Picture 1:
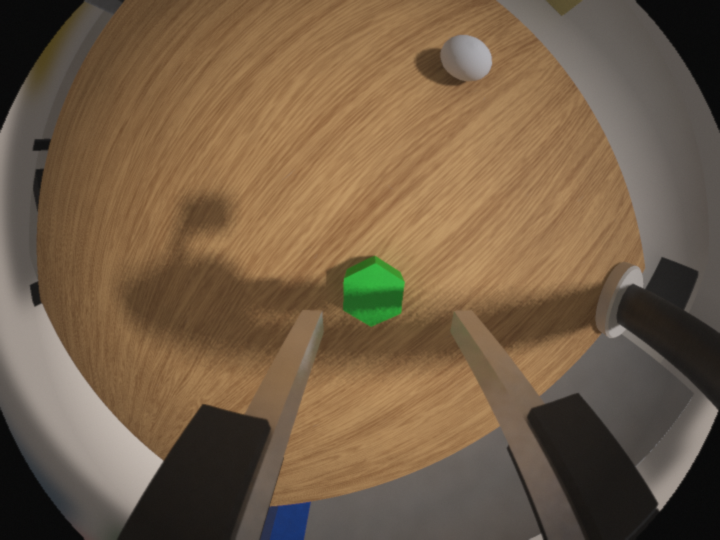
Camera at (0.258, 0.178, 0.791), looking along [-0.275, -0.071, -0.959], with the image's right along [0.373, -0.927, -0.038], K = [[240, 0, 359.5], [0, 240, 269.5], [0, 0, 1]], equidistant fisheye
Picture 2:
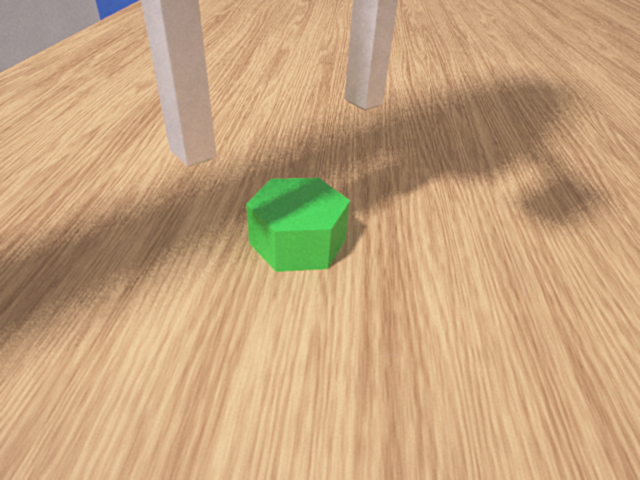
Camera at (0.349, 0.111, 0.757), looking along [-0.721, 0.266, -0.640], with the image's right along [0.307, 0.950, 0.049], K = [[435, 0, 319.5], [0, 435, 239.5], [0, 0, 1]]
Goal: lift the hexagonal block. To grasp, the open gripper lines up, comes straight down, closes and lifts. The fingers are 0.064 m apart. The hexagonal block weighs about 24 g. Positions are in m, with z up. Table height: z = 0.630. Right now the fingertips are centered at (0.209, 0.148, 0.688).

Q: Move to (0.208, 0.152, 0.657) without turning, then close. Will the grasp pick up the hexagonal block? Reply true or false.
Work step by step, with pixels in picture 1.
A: Open fingertips: (325, 295) and (429, 296)
Their height above the table: 0.027 m
Way in: clear.
Between the pads: nothing. They close 0.005 m short of it.
Answer: false

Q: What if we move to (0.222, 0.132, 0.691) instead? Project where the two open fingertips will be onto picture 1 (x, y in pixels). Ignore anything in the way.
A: (363, 314) and (489, 311)

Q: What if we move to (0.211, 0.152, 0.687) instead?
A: (317, 312) and (445, 313)

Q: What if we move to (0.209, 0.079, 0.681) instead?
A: (439, 353) and (528, 344)

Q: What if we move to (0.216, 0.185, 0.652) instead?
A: (282, 262) and (384, 262)

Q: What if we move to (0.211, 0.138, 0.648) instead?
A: (348, 294) and (445, 294)

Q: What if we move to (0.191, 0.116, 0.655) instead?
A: (369, 335) and (461, 333)

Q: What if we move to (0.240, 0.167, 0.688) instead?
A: (306, 248) and (448, 250)

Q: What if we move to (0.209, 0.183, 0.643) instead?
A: (287, 268) and (383, 269)
